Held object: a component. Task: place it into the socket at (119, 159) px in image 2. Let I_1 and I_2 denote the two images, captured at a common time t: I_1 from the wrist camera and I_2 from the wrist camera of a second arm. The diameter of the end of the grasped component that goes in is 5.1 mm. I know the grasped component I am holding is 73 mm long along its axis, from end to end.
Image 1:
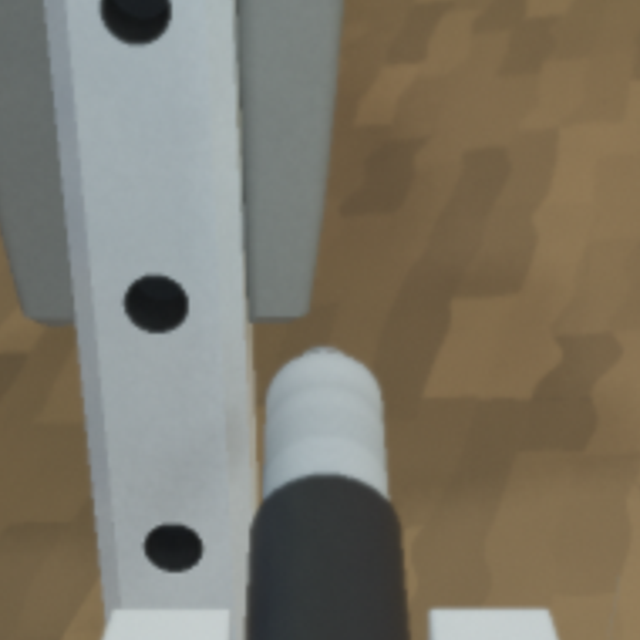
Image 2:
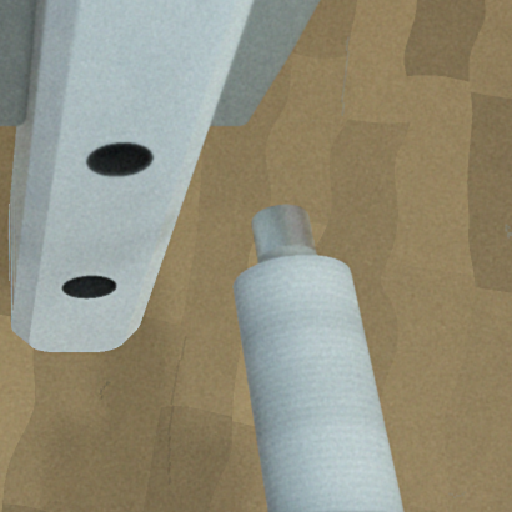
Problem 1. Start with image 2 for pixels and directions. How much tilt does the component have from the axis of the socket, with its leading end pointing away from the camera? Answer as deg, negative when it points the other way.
1
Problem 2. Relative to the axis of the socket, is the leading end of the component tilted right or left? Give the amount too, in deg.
1 degree left
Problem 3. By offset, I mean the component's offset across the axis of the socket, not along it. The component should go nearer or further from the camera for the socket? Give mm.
Nearer, 8.8 mm.
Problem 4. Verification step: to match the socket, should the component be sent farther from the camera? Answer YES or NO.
NO
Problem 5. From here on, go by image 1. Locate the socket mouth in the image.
(156, 304)
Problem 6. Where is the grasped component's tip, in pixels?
(323, 370)
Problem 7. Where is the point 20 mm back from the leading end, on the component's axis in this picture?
(325, 483)
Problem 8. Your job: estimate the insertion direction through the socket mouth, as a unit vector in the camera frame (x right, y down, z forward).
[0.00, -0.57, 0.82]
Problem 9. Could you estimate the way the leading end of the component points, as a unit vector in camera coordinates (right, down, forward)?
[-0.01, -0.56, 0.83]
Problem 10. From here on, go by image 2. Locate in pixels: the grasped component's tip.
(279, 217)
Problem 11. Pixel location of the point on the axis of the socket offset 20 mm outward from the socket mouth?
(139, 374)
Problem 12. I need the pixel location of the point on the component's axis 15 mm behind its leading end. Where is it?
(308, 373)
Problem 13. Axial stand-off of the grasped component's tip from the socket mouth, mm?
2.9 mm
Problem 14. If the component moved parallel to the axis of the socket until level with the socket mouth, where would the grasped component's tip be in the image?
(274, 189)
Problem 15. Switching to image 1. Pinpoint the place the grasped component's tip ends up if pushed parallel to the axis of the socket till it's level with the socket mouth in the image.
(323, 355)
